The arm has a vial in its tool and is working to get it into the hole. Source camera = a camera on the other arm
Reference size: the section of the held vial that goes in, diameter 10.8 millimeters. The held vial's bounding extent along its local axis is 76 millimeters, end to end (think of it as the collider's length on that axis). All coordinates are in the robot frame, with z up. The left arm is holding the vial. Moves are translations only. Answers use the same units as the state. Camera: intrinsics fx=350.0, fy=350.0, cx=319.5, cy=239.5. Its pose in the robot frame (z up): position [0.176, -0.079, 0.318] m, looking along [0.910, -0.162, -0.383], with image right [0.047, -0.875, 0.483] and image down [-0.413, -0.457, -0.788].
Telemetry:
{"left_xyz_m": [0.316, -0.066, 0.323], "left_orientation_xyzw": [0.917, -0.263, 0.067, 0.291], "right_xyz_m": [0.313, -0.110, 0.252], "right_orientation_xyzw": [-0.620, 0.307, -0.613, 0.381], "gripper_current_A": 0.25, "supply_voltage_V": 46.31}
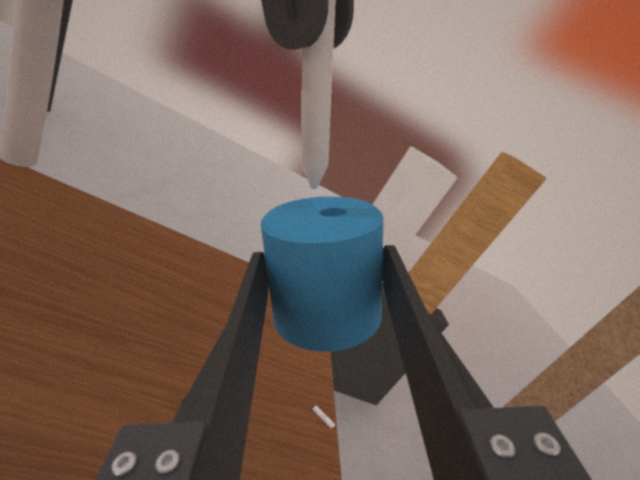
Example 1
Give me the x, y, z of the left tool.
[0.316, -0.066, 0.323]
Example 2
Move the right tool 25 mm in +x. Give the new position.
[0.338, -0.110, 0.252]
